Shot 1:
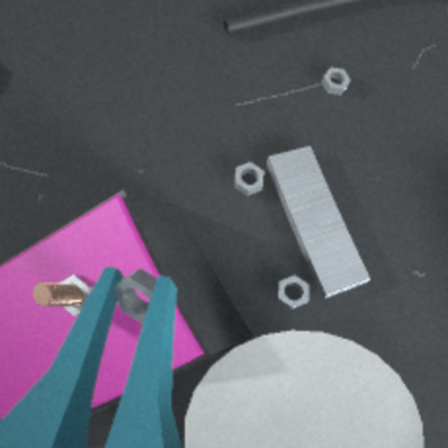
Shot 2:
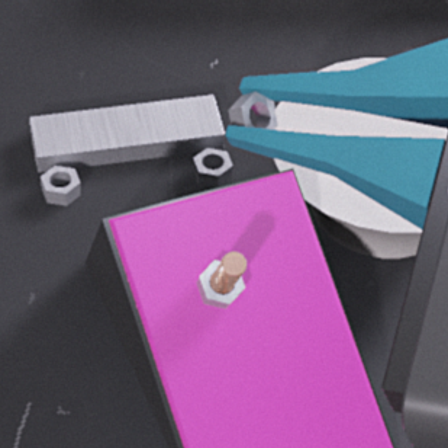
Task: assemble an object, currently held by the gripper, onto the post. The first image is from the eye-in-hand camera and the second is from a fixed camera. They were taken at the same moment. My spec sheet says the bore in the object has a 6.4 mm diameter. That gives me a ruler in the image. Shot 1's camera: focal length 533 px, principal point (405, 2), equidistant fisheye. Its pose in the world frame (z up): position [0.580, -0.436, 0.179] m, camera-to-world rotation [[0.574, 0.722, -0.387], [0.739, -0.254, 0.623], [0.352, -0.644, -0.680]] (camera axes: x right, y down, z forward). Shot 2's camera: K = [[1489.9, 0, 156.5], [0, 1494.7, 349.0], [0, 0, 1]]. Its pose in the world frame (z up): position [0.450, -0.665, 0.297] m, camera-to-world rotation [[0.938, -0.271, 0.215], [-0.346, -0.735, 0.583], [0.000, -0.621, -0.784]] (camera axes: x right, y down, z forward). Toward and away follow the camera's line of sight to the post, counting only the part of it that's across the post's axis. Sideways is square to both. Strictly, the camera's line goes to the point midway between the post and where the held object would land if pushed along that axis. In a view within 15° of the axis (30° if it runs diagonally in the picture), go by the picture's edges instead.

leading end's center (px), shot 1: (147, 290)
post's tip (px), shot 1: (41, 294)
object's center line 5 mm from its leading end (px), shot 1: (136, 301)
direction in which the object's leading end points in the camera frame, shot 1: [0.03, 0.00, 1.00]
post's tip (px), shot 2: (234, 263)
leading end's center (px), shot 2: (246, 119)
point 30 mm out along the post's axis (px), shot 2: (263, 220)
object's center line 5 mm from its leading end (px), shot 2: (259, 116)
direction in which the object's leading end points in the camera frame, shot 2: [-0.57, 0.04, 0.82]
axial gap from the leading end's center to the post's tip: 5.4 mm
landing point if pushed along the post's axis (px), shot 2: (241, 128)
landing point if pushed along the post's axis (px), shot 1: (158, 289)
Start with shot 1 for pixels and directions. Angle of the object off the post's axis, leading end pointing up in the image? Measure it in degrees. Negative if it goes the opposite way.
27
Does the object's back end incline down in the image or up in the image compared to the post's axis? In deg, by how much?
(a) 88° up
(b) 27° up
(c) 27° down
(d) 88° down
c
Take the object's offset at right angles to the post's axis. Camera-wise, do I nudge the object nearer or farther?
farther
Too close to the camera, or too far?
Too close.
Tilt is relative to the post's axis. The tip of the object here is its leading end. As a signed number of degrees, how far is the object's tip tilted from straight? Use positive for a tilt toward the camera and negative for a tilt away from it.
+8°
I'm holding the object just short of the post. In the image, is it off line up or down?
up
